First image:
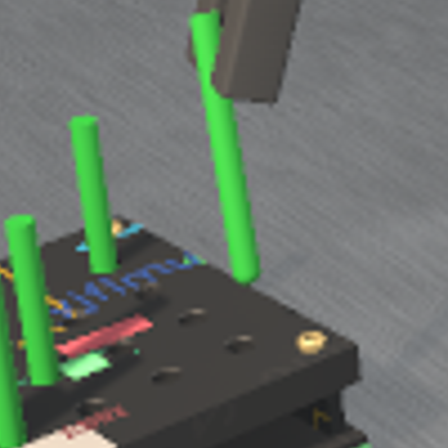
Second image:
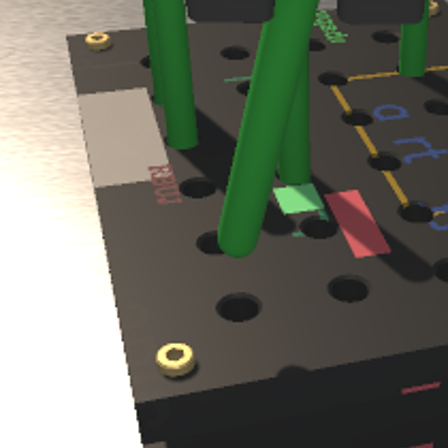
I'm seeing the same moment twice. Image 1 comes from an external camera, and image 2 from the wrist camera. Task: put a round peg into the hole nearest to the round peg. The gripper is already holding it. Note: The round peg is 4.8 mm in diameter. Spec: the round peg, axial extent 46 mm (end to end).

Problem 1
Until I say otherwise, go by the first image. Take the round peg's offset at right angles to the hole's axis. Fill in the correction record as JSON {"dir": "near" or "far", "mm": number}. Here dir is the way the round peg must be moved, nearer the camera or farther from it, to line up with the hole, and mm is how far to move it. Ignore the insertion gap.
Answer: {"dir": "near", "mm": 1}
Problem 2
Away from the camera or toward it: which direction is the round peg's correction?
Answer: Toward the camera.
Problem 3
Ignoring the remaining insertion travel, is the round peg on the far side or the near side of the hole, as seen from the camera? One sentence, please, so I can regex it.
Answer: It is on the far side.
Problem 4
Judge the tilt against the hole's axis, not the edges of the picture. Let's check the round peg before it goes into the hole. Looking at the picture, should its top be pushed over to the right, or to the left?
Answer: Right
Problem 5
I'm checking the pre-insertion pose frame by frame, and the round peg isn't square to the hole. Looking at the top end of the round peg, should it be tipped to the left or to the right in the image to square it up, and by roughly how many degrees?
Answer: To the right, about 2.3°
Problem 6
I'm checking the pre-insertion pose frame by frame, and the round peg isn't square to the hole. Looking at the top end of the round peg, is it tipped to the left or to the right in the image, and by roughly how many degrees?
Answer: To the left, about 2.3°
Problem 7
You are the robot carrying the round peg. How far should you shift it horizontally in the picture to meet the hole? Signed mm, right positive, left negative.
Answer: -3 mm
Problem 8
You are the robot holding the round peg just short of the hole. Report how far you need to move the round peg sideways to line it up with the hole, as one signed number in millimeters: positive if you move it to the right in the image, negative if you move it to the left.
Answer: -3 mm
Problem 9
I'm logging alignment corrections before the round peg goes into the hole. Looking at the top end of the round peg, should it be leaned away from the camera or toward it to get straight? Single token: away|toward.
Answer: toward
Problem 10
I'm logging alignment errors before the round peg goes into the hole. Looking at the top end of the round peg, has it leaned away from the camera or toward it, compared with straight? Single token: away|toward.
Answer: away
